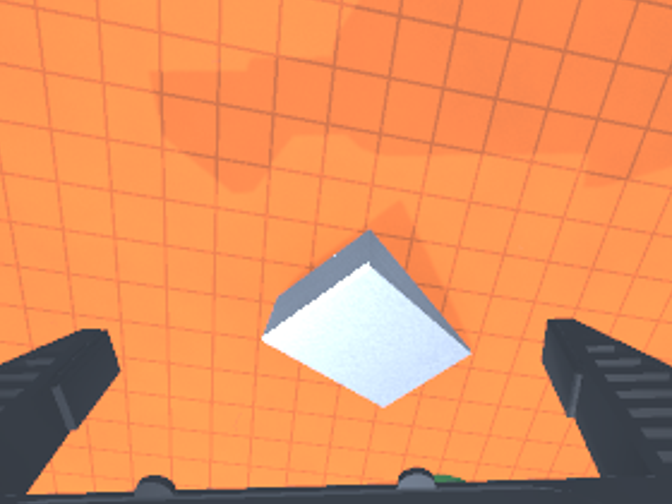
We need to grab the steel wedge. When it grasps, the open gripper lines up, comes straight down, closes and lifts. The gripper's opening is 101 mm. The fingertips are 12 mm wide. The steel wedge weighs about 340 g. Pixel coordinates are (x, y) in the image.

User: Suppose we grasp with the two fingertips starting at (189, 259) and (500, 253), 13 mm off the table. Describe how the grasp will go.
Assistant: It slips out as the fingers close.
